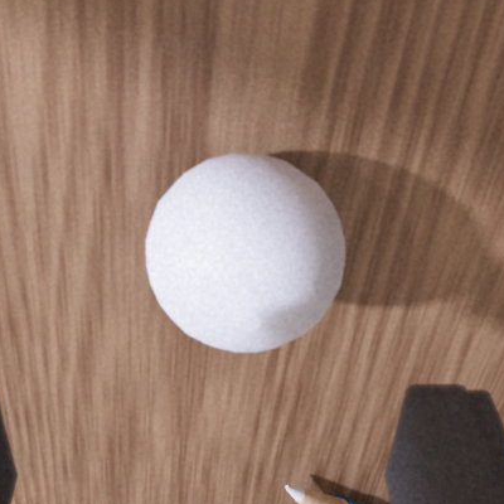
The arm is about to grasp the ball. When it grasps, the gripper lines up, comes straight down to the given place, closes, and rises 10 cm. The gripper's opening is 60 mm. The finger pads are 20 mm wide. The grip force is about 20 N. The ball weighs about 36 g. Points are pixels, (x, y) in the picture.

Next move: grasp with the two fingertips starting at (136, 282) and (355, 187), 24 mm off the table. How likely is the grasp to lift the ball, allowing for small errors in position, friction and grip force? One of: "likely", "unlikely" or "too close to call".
likely
